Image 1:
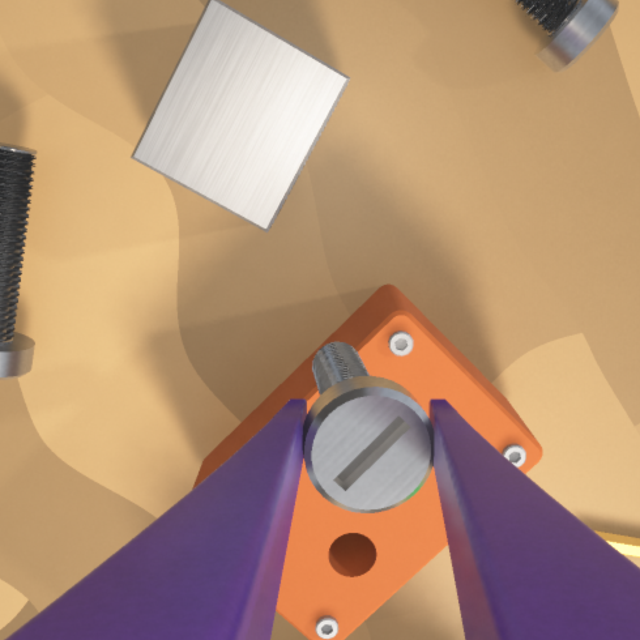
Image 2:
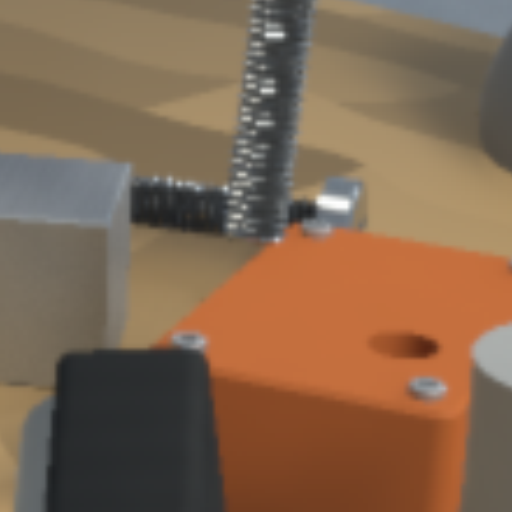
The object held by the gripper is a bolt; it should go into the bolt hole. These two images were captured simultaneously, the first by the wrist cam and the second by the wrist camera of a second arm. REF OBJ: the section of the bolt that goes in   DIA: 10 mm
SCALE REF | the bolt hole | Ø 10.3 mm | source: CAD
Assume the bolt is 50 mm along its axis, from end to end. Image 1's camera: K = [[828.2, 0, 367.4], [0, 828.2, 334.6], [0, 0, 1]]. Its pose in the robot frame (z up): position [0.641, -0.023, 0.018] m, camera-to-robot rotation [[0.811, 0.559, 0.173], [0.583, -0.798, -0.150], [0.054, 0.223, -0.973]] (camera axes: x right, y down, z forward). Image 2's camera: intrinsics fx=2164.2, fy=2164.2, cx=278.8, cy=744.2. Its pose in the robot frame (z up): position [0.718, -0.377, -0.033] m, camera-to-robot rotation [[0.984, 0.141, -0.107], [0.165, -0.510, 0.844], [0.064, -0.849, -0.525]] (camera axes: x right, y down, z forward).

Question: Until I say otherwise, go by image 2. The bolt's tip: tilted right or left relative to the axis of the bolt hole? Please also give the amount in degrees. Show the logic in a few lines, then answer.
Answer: Tip at (253, 234)
30 mm back along its center line: (279, 35)
If it were straight, that would be at (265, 35)
The difference has a component of 14.2 px right
At about 6.81 px/mm, that's 14.2 / 6.81 = 2.1 mm
Its tail end leans asin(2.1 / 30) = 4° that way, so its tip points left
=> 4 degrees left
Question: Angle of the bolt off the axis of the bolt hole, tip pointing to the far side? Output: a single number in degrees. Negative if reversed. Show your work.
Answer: If it were straight, the bolt would be seen about 72° from end-on
It's seen about 74° from end-on
Its tail end leans 74 - 72 = 2° to the far side, so its tip points to the near side
=> -2
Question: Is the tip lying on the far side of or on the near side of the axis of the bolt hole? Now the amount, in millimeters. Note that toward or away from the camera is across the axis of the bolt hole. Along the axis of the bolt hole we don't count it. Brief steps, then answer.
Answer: Image 2: tip at (253, 234), bolt hole at (403, 345)
Image 1: tip at (336, 364), bolt hole at (352, 555)
Let g be the gap along the axis, d the offset away from image 2's camera, and s the offset to the right in image 2
s ≈ -23.2 mm
In image 2 it looks 14.6 mm out along the axis: 0.93 g + 0.36 d + 0.01 s = 14.6
In image 1 it looks -36.7 mm out along the axis: 0.47 g - 0.75 d + 0.47 s = -36.7
Solving: g = 2.1 mm, d = 35.7 mm
=> 35.7 mm to the far side
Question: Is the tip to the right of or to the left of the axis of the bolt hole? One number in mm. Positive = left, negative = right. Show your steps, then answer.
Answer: Tip at (253, 234), bolt hole at (403, 345)
Gap along the axis ≈ 2.3 mm
Pushed straight in, it lands at (252, 248)
Its miss has a component of 157.3 px left
Scale that way ≈ 6.79 px/mm
Offset = 157.3 / 6.79 = 23.2 mm
=> 23.2
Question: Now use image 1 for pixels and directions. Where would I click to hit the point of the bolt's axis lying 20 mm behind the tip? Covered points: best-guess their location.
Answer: (348, 393)
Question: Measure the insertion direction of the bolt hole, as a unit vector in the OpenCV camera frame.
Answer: [-0.05, -0.22, 0.97]
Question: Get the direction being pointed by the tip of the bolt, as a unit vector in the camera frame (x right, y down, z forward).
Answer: [-0.14, -0.22, 0.97]
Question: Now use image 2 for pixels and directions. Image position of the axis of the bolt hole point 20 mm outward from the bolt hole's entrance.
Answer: (417, 205)
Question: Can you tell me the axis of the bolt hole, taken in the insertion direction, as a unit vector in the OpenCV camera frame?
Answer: [-0.06, 0.85, 0.52]
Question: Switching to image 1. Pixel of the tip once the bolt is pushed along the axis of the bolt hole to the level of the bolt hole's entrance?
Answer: (336, 362)
